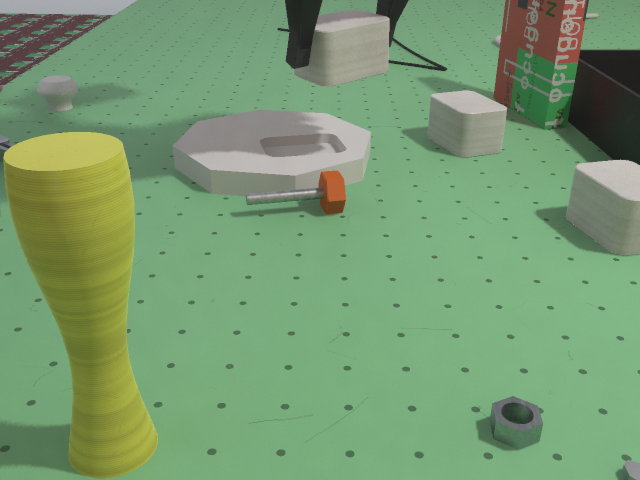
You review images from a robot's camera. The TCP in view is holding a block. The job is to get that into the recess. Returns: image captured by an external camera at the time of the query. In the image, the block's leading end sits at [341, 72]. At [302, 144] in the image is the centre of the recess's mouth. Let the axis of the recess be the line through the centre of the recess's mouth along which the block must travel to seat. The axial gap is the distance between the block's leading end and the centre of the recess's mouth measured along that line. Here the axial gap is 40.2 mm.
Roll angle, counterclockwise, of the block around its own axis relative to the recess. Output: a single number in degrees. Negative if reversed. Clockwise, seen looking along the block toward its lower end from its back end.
+22
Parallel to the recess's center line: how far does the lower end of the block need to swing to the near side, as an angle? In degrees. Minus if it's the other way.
+2
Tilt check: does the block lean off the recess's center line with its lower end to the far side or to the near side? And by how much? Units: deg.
far side, 2 degrees
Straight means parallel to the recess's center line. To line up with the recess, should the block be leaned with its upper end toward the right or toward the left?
Its upper end should be leaned toward the right.
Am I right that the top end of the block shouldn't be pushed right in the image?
No
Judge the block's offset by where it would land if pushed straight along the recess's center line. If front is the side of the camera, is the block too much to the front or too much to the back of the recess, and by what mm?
Too much to the front, 6.6 mm.
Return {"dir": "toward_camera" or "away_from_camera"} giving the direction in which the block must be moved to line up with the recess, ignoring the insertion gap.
{"dir": "away_from_camera"}
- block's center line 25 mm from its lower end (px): [340, 21]
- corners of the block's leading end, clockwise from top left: [290, 74], [355, 59], [392, 71], [325, 88]
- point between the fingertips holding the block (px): [340, 54]
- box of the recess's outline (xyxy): [257, 132, 349, 158]
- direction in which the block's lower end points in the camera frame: [0.03, 0.87, 0.50]
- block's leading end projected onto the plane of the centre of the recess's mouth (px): [339, 149]
